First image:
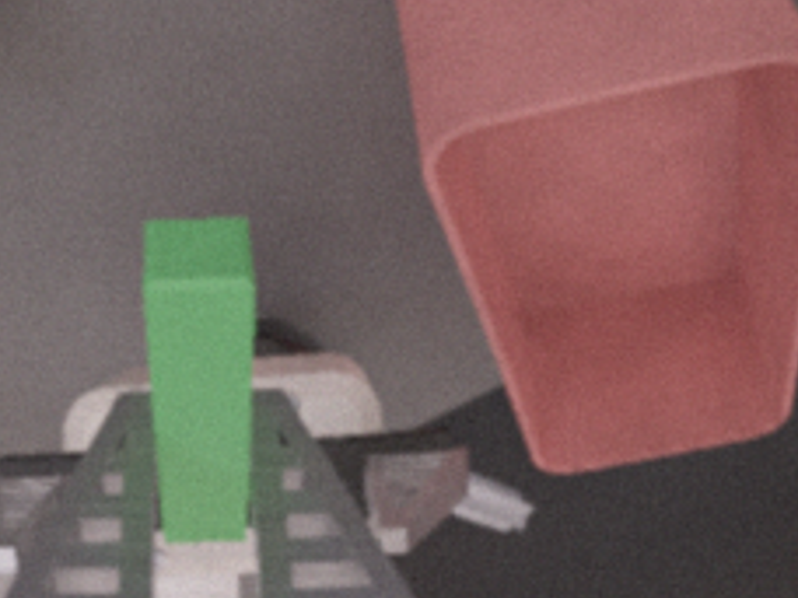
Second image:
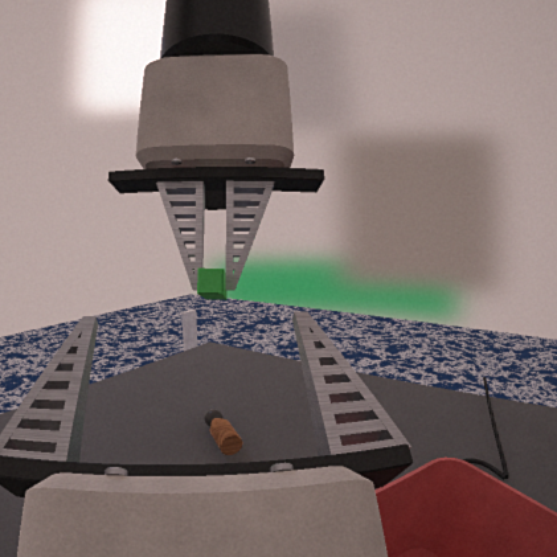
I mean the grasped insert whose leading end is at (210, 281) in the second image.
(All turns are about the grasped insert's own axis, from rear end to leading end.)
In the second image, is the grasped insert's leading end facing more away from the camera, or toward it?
Toward
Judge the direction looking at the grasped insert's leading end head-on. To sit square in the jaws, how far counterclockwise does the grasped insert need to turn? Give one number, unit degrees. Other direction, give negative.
0.8
